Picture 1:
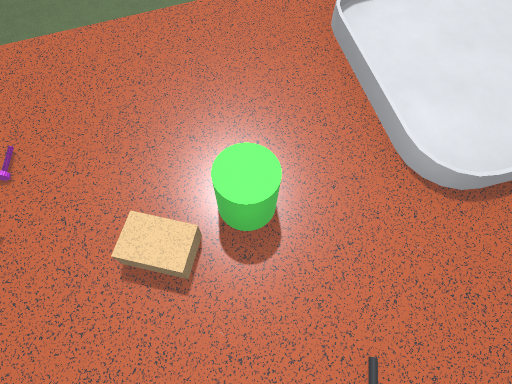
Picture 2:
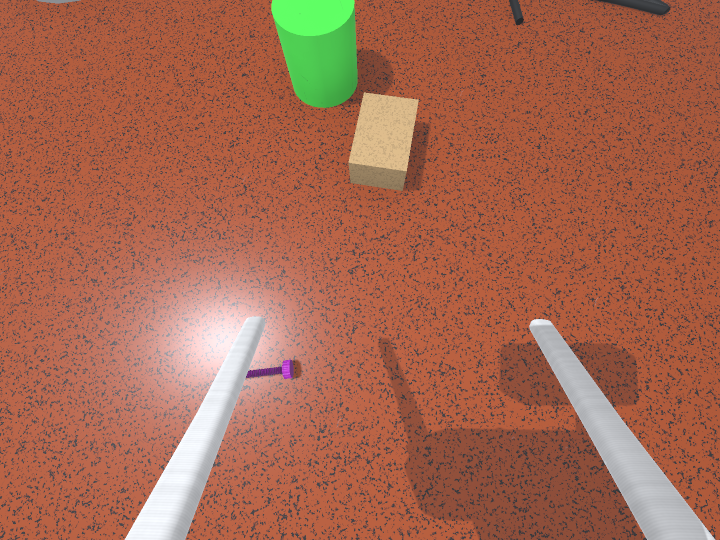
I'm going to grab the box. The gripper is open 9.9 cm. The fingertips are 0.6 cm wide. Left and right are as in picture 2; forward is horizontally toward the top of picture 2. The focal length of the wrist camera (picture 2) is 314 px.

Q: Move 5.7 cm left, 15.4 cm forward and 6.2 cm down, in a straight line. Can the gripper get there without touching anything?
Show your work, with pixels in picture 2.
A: Path of the gripper's tip: (395, 322) to (300, 107)
Height above the table: 10.6 cm to 4.3 cm
Nothing is in the way.
Answer: Yes.

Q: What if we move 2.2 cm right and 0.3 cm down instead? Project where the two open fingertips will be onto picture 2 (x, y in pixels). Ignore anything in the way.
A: (323, 322) and (585, 324)

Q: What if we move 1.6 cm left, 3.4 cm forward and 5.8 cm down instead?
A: (274, 273) and (444, 274)

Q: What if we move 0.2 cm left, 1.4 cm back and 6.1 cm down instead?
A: (295, 356) and (475, 359)
